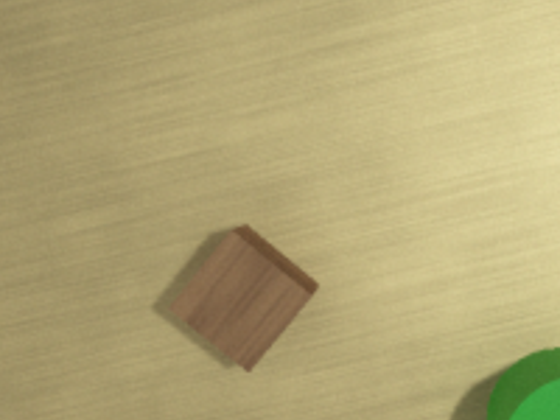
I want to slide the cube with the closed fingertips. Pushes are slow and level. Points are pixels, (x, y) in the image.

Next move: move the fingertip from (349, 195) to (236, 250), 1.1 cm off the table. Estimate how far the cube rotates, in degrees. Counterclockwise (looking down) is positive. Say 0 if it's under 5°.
35
